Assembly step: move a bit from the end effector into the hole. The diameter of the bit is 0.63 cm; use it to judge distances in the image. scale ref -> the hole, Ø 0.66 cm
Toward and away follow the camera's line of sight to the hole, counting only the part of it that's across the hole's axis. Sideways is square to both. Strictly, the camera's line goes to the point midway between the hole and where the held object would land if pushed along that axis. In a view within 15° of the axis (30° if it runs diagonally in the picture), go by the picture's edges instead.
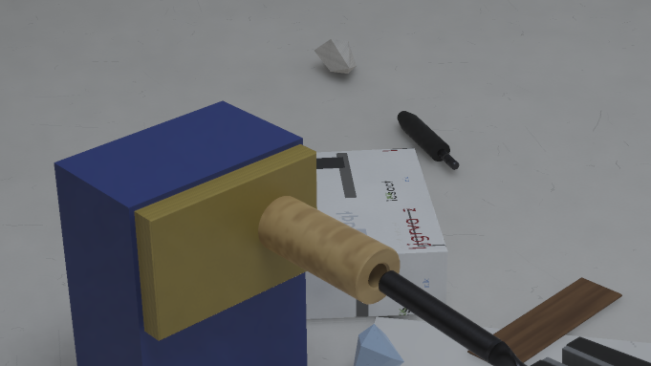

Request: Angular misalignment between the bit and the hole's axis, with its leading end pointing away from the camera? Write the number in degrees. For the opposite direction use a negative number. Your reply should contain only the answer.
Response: -7.4
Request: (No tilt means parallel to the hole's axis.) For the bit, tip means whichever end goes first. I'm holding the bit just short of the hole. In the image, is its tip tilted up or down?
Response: Up
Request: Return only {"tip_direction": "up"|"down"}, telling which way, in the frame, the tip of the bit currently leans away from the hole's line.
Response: {"tip_direction": "up"}
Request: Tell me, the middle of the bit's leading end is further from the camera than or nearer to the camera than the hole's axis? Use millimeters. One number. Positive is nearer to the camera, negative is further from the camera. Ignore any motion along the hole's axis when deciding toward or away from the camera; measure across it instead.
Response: -0.1
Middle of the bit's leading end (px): (385, 280)
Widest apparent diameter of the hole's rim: 26 px
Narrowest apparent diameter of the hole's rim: 16 px
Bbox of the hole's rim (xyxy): [369, 264, 388, 288]
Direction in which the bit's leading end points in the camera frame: [-0.65, -0.44, 0.62]
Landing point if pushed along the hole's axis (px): (379, 276)
